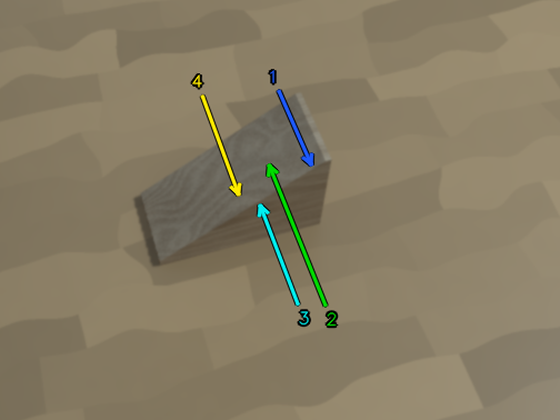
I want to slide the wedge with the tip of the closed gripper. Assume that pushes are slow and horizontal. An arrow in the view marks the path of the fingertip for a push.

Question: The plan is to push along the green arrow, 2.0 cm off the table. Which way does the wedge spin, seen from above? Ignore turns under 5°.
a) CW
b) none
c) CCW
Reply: c
